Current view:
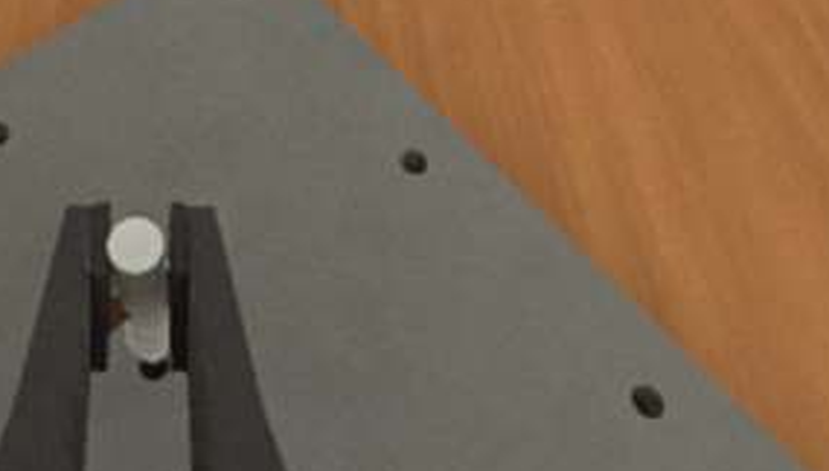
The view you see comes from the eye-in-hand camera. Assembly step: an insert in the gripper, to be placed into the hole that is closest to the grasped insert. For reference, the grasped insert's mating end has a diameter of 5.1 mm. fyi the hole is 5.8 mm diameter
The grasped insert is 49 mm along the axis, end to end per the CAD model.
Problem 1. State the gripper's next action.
Tilt the insert's rear end 4° right, pivoting on its tip. Shift the insert 1 mm closer to the camera. Then push it straight in.
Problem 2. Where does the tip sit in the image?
(152, 347)
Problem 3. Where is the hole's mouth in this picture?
(153, 364)
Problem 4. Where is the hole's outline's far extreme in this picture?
(154, 347)
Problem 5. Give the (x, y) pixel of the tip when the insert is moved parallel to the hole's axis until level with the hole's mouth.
(152, 356)
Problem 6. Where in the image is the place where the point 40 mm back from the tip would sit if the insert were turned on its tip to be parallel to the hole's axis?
(156, 267)
